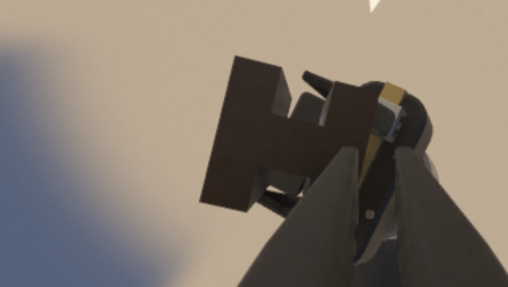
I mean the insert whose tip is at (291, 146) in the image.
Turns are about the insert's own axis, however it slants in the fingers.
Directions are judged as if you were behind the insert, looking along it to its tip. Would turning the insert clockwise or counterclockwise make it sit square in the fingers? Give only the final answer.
Counterclockwise
